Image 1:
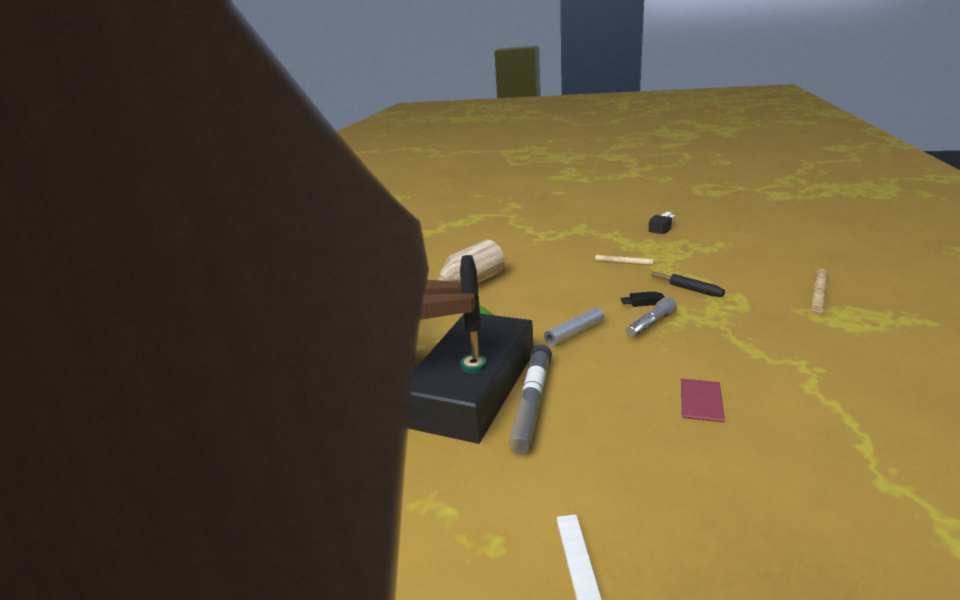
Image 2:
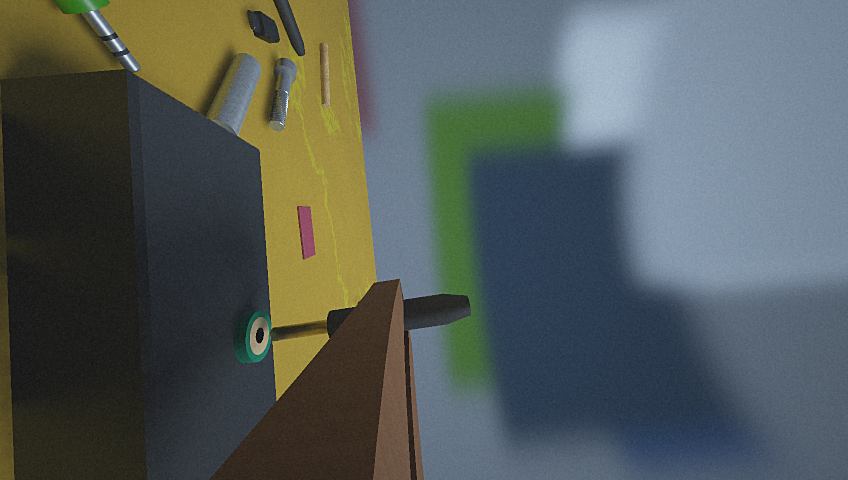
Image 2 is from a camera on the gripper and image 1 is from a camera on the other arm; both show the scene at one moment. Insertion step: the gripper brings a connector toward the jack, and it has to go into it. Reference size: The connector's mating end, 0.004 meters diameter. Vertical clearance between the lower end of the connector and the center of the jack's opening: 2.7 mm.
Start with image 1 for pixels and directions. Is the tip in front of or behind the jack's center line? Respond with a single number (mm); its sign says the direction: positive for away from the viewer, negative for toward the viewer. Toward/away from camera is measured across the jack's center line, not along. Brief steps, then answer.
Image 1: tip at (475, 357), jack at (473, 361)
Image 2: tip at (272, 334), jack at (259, 335)
Let g be the gap along the axis, d the offset away from image 1's camera, and s the offset to the right in image 1
s ≈ 1.4 mm
In image 1 it looks 1.6 mm out along the axis: 0.85 g + 0.53 d = 1.6
In image 2 it looks 3.3 mm out along the axis: 0.89 g - 0.3 d + 0.35 s = 3.3
Solving: g = 2.7 mm, d = -1.3 mm
=> -1.3

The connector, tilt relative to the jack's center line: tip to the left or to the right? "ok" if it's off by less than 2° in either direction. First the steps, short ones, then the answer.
Tip at (475, 357)
50 mm back along its center line: (468, 272)
If it were straight, that would be at (467, 275)
The difference has a component of 0.7 px to the right
At about 1.94 px/mm, that's 0.7 / 1.94 = 0.4 mm
Its tail end leans asin(0.4 / 50) = 0° that way
=> ok

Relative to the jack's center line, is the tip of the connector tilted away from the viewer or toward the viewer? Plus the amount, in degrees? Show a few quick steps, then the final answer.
If it were straight, the connector would be seen about 58° from end-on
It's seen about 62° from end-on
Its tail end leans 62 - 58 = 4° away from the viewer, so its tip points toward the viewer
=> Toward, 4°
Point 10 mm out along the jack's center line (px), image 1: (471, 345)
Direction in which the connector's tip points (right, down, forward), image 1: [0.07, 0.92, 0.38]
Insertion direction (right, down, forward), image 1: [0.08, 0.89, 0.44]
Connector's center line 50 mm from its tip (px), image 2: (439, 309)
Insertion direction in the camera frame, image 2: [-1.00, 0.09, 0.00]
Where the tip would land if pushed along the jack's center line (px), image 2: (263, 335)
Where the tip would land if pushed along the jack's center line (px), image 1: (476, 362)

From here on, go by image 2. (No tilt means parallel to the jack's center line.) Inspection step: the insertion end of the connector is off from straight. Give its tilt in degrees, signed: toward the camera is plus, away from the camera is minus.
-2°

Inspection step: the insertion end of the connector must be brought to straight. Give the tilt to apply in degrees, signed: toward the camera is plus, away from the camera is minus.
2°
